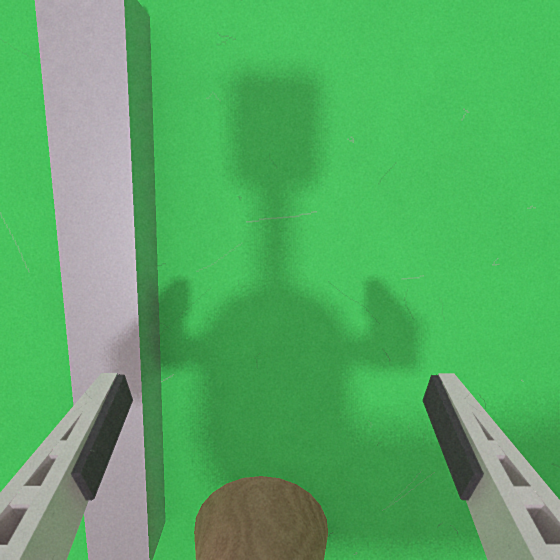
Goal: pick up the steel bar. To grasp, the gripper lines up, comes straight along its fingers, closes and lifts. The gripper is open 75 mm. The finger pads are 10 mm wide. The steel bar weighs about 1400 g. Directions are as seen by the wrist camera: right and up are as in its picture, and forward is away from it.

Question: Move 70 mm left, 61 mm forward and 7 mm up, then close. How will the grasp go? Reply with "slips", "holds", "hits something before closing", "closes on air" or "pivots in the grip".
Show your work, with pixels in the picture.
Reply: Open fingertips: (20, 328) and (200, 328)
Their height above the table: 18 mm
Way in: clear.
The fingers overlap it by 10 mm from their tips.
Width at the pads: 28 mm
Once gripped, the pads press on it head-on.
Weight: about 1400 g
Center of mass: (116, 319)
The pads can hold that.
Answer: holds

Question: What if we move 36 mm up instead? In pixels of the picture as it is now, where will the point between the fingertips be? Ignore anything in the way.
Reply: (278, 243)

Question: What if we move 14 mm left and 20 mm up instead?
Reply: (223, 307)

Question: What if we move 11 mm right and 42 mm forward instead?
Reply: (308, 353)

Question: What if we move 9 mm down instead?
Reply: (276, 422)

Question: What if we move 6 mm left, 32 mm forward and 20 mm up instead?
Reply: (262, 299)

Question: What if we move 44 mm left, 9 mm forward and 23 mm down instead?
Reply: (120, 458)

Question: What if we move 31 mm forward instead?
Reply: (278, 360)
